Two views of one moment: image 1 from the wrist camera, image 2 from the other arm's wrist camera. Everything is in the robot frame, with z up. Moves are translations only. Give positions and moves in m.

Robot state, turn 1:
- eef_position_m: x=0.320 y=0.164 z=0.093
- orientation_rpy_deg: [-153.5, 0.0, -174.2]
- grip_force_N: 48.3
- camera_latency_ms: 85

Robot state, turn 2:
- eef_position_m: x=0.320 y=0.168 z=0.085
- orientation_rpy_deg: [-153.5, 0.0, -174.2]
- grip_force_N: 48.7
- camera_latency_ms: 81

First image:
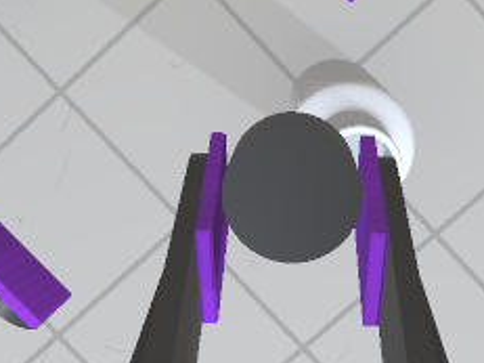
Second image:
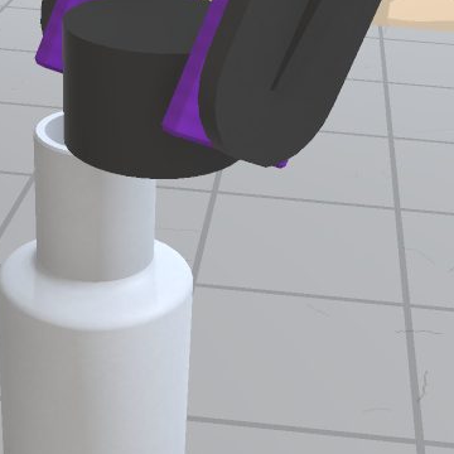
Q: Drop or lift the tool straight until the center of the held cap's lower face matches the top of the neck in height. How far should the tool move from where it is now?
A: x=0.000 y=0.000 z=-0.003
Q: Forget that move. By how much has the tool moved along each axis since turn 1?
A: x=0.000 y=0.004 z=-0.008
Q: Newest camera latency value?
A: 81 ms
